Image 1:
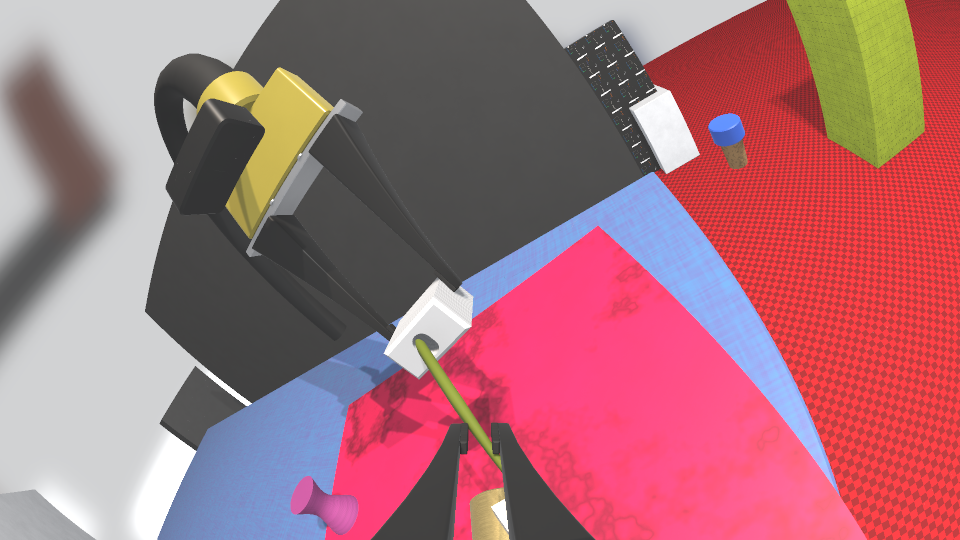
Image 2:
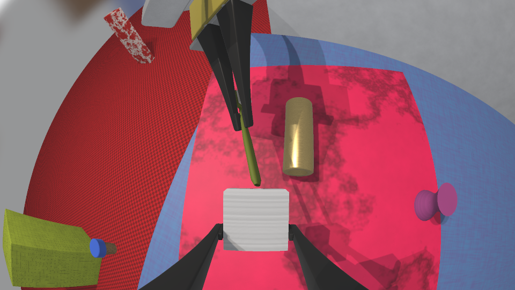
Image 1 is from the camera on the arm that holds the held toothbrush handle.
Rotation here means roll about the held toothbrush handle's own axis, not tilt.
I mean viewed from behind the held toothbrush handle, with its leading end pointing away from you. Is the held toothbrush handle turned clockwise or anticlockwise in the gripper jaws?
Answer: Anticlockwise
